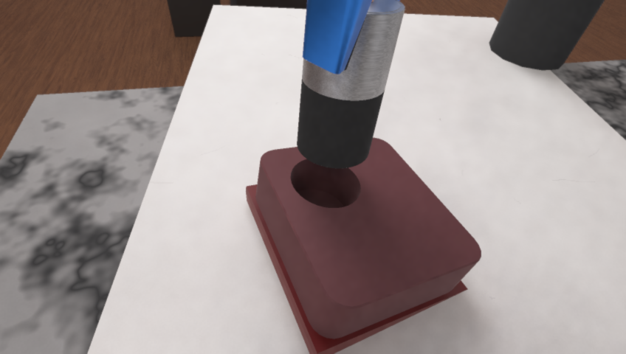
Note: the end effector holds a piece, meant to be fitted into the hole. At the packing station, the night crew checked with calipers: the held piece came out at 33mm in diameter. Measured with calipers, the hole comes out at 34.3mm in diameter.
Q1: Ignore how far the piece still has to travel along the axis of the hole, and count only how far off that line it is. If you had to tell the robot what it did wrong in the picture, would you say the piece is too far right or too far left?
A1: I'd say it's too far left.

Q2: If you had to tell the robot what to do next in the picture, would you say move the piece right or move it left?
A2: I'd say move it right.

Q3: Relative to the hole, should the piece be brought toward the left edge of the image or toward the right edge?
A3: It should be brought toward the right edge.

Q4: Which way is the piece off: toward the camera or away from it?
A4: Away from the camera, 5 mm.

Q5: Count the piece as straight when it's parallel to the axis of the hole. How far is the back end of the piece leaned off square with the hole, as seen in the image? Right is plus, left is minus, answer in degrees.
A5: -6°

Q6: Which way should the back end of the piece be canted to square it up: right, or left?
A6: It should be canted right.
